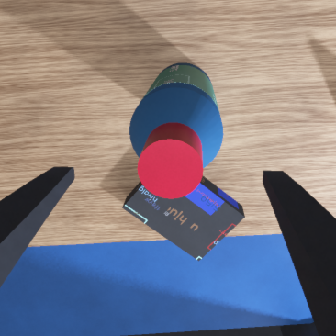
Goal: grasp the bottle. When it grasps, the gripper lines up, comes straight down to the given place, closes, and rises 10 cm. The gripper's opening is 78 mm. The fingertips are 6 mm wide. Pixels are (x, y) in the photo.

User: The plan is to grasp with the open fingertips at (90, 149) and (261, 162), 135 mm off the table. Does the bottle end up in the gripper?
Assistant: Yes
